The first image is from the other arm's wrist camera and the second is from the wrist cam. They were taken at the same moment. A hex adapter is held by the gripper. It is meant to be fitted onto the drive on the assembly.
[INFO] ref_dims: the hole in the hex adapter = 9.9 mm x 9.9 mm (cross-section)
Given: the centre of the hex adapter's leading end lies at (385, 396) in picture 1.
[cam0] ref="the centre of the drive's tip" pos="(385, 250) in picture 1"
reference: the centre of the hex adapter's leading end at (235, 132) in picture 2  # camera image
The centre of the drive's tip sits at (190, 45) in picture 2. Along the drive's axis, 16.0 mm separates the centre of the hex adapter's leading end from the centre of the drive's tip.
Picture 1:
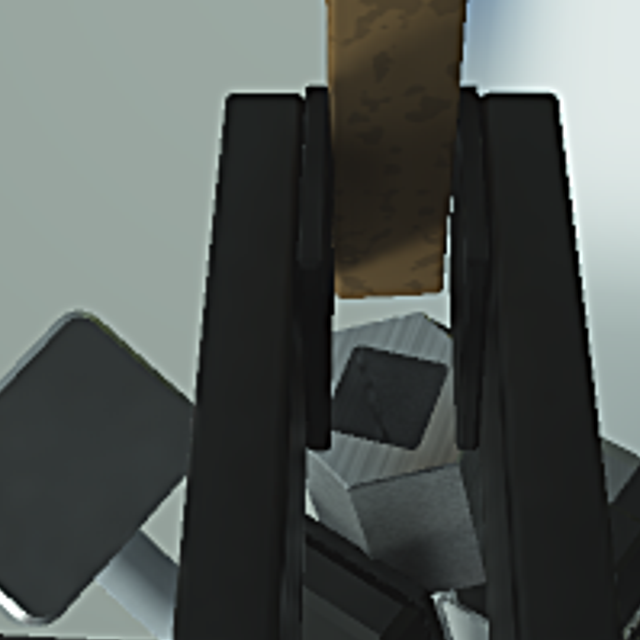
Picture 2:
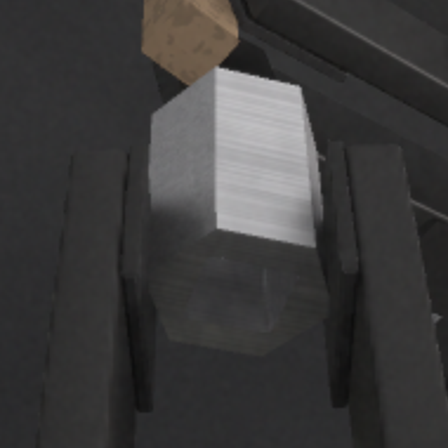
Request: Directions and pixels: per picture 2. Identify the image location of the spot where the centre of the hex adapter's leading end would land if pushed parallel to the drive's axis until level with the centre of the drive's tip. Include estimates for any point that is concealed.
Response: (229, 72)
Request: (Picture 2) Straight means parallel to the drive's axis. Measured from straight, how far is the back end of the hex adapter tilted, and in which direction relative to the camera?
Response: 10°, away from the camera
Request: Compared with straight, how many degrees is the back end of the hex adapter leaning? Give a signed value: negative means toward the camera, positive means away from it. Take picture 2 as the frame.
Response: +10°
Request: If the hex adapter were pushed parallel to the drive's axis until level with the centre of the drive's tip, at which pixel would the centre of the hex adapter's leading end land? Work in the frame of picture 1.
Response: (388, 315)
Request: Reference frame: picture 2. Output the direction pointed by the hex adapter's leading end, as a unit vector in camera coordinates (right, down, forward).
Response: [-0.03, -0.54, 0.84]
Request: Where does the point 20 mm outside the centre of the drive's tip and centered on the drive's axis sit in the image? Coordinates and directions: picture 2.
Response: (192, 119)
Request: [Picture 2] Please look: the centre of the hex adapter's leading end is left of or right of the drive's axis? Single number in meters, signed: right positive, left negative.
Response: +0.005
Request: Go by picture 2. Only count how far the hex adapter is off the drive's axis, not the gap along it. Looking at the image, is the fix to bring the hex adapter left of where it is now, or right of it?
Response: The fix is to bring it left.
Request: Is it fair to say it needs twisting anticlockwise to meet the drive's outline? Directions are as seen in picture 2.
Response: No
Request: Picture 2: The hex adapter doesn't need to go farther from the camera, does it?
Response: No, it doesn't.
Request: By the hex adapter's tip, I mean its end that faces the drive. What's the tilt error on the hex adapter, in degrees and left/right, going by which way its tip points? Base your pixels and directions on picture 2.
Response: 2° right
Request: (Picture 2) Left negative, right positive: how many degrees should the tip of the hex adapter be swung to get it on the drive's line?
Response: -2°
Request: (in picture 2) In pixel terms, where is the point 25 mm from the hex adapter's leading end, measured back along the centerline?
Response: (239, 284)
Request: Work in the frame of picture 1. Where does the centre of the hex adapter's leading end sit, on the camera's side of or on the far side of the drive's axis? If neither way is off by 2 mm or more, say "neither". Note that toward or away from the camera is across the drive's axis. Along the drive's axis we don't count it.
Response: Camera's side
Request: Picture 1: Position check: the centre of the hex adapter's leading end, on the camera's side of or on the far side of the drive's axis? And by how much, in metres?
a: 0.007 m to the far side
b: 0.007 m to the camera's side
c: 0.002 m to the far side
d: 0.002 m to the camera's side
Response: b
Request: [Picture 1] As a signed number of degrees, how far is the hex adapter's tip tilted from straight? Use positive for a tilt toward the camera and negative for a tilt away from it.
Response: -5°
